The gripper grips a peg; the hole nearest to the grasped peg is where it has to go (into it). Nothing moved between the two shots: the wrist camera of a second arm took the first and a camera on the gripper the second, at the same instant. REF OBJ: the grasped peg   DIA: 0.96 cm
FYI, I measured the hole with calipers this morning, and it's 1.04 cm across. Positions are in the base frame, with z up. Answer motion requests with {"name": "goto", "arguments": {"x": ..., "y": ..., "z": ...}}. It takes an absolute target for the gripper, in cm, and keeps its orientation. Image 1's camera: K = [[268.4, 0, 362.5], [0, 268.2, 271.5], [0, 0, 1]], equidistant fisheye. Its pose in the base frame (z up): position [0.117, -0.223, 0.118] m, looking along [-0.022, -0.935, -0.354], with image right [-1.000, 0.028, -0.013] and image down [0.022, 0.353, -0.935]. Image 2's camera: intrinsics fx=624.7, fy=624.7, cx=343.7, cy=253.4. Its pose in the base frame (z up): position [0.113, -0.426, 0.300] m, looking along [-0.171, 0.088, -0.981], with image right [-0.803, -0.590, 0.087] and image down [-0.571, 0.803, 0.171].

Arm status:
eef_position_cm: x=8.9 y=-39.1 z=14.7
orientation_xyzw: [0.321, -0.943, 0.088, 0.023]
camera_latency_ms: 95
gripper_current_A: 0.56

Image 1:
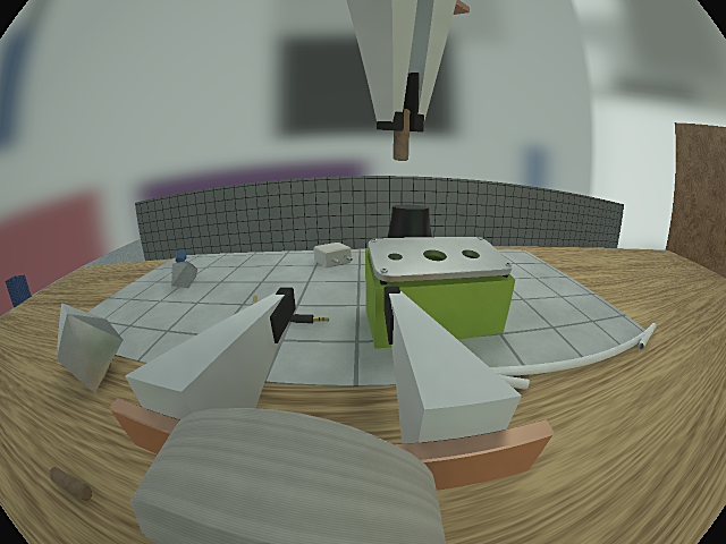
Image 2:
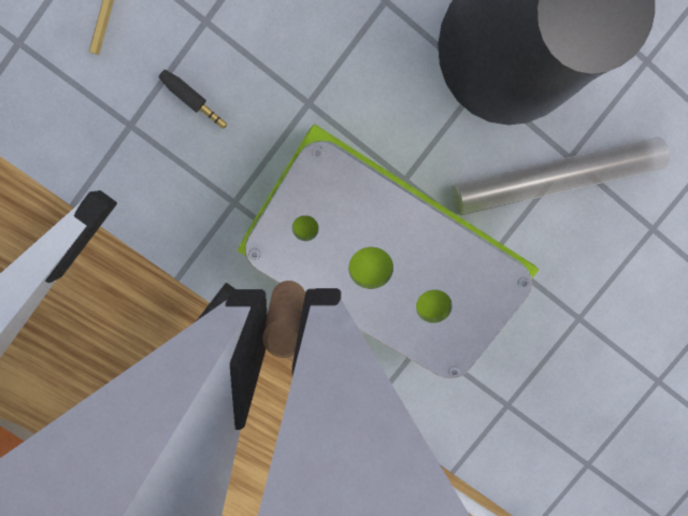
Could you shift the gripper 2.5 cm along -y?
{"name": "goto", "arguments": {"x": 8.9, "y": -41.6, "z": 14.7}}
